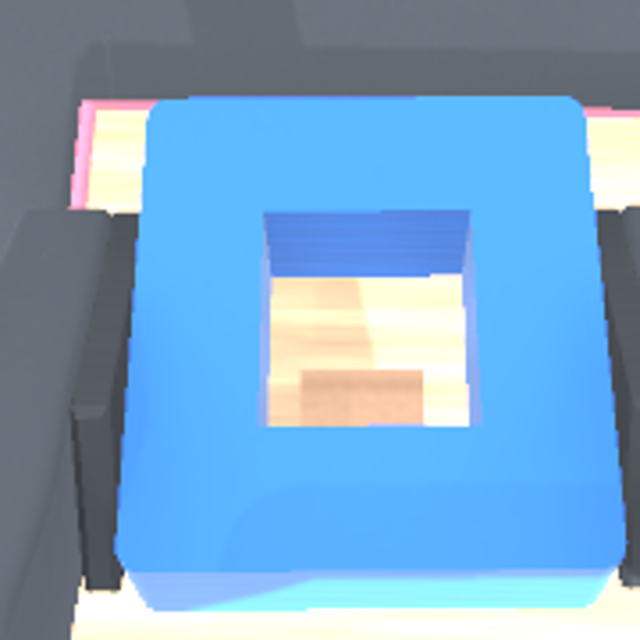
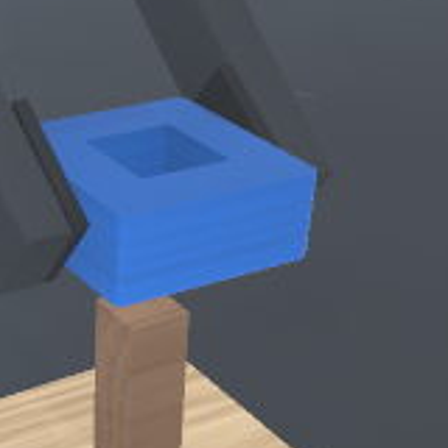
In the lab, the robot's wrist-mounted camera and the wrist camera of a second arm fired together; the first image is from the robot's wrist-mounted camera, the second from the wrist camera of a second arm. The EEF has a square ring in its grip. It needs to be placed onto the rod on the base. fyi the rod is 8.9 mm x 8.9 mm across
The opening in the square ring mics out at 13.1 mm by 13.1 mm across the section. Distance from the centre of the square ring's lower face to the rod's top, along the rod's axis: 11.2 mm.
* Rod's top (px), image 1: (362, 432)
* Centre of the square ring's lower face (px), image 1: (367, 373)
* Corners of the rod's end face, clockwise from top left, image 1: (301, 368), (422, 370), (425, 499), (298, 498)
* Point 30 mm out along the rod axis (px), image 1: (381, 291)
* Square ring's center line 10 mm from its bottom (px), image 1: (368, 324)
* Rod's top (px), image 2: (142, 305)
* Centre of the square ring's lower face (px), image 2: (149, 234)
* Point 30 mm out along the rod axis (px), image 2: (150, 96)
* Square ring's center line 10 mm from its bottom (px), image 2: (154, 164)
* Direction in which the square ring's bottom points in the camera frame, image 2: [-0.02, 0.90, 0.44]
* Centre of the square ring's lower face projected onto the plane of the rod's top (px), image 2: (146, 308)
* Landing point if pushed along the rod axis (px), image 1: (361, 419)
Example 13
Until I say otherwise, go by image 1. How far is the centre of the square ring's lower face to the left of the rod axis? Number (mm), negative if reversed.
0.0
